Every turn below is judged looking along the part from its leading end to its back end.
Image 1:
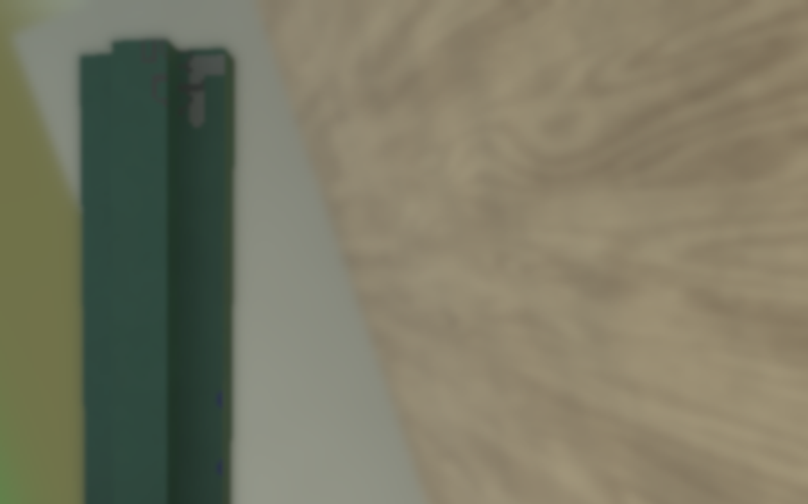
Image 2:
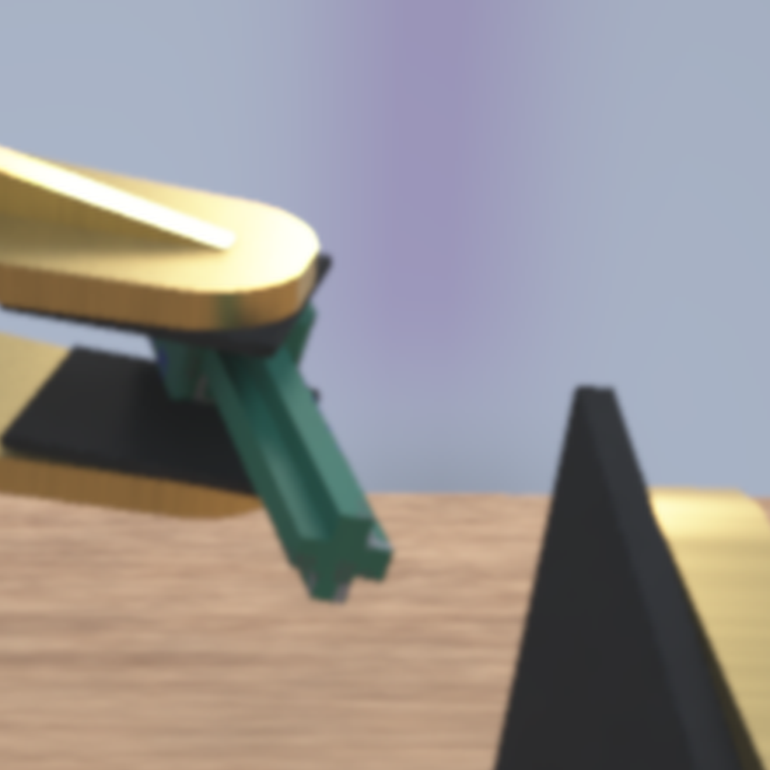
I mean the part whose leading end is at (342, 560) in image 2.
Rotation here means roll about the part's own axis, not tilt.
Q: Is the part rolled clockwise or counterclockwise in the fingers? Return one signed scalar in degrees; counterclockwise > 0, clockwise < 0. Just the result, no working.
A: -14
